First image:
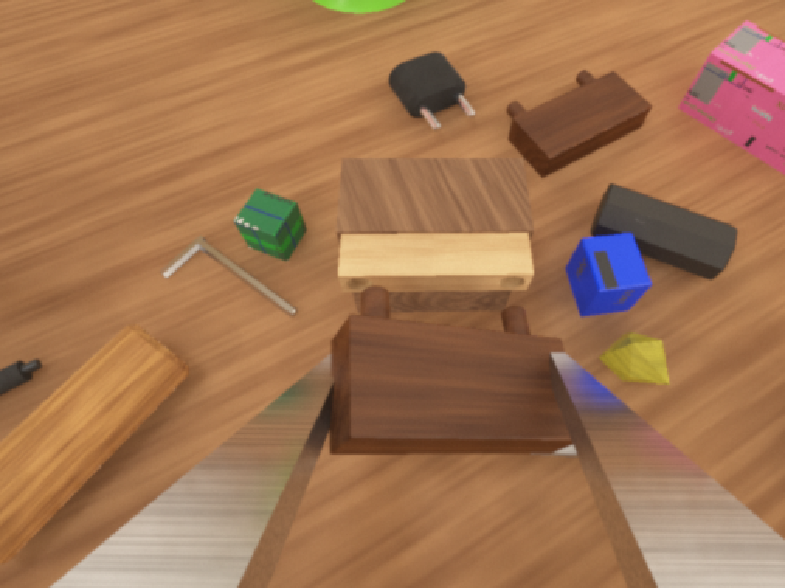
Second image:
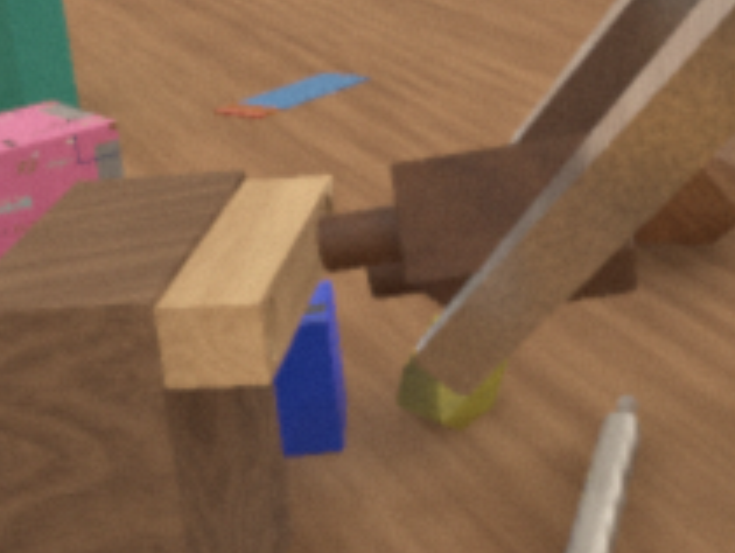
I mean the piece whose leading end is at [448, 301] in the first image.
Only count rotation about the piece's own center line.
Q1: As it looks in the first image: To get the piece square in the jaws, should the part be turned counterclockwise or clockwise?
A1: counterclockwise
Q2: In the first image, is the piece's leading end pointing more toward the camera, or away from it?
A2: away
